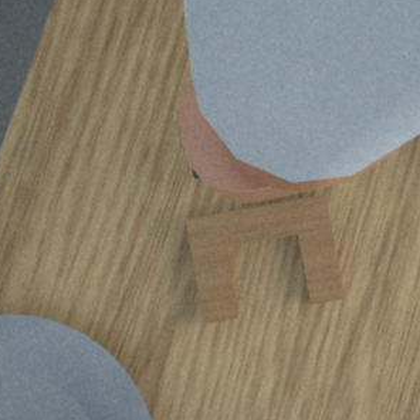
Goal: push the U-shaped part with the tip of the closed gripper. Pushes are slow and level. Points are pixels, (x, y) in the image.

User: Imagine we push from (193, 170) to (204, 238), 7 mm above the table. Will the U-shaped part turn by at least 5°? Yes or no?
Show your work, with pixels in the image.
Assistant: In the image, it goes mostly down.
The center of mass is at (263, 249).
The push's line passes left of the center of mass.
Pushing down, left of the center of mass, turns it counterclockwise.
Answer: Yes
